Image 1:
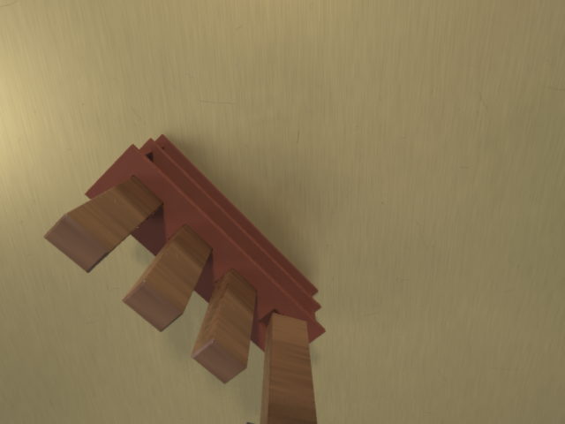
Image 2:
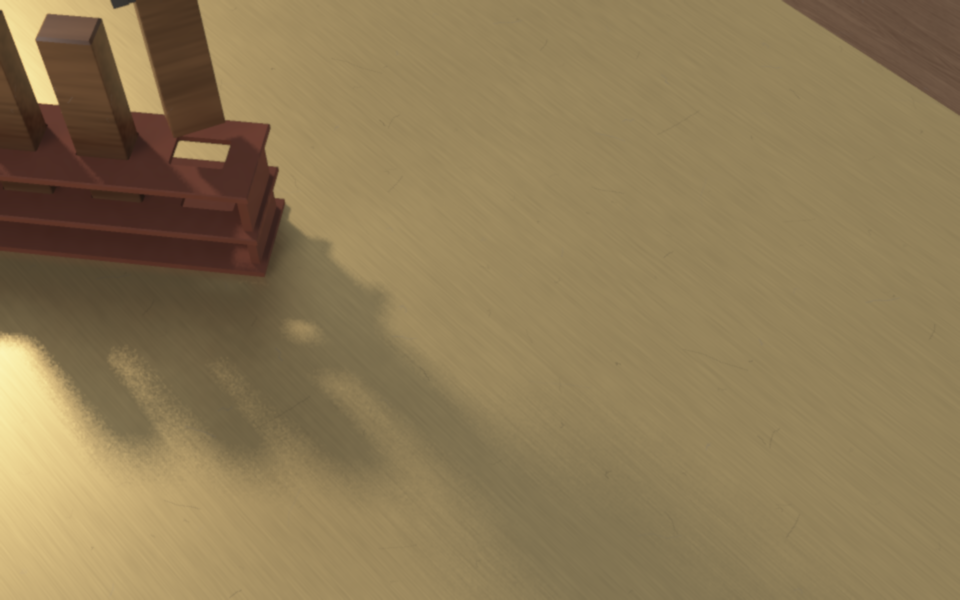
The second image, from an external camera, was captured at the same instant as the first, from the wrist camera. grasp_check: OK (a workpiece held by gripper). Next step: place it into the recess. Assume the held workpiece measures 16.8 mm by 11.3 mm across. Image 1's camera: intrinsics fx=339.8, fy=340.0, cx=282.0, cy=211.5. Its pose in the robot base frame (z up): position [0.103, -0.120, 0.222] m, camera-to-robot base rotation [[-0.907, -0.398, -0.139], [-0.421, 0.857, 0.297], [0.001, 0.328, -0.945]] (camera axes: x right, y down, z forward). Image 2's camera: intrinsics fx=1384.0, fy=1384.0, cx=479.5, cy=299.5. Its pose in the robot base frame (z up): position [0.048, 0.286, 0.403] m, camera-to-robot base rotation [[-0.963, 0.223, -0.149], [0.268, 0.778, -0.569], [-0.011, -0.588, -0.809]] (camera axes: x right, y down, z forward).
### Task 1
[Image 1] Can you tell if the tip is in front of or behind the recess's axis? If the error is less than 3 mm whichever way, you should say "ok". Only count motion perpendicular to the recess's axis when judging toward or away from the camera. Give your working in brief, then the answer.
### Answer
Image 1: tip at (286, 325), recess at (278, 325)
Image 2: tip at (195, 120), recess at (199, 152)
Let g be the gap along the axis, d the offset away from image 1's camera, and s the offset to the right in image 1
s ≈ 3.7 mm
In image 1 it looks 0.0 mm out along the axis: 0.61 g + 0.79 d - 0.01 s = 0.0
In image 2 it looks 10.0 mm out along the axis: 0.69 g - 0.67 d + 0.28 s = 10.0
Solving: g = 7.5 mm, d = -5.7 mm
Answer: In front
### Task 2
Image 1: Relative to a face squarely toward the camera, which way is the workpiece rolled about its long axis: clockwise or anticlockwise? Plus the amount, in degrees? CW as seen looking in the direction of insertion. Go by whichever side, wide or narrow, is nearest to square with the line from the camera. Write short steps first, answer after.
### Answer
Across its tip, its midline runs from (270, 321) to (301, 329)
Square to the camera, that would run from (269, 325) to (302, 325)
So it's rolled about 19° clockwise
Answer: Clockwise, 19°
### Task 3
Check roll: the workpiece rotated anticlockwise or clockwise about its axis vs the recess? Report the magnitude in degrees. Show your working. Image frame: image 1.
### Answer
Across its tip, its midline runs from (270, 321) to (301, 329)
Matched to the recess, that would run from (275, 315) to (296, 335)
So it's rolled about 30° anticlockwise
Answer: Anticlockwise, 30°
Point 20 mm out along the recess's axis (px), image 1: (278, 354)
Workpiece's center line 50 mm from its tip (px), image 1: (287, 421)
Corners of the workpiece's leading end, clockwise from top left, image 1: (273, 312), (305, 321), (298, 337), (267, 329)
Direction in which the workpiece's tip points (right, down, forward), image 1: [0.00, -0.33, 0.94]
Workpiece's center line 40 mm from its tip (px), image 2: (170, 24)
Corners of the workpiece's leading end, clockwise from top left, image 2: (167, 116), (214, 102), (224, 123), (175, 138)
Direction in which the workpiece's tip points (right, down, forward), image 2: [0.01, 0.59, 0.81]
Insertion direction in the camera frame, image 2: [0.01, 0.59, 0.81]
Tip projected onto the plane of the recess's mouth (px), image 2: (199, 136)
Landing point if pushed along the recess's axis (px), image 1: (286, 315)
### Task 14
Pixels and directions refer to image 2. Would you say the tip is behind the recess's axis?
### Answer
Yes
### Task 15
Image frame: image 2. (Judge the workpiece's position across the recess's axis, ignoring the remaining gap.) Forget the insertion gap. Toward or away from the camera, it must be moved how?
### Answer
Toward the camera
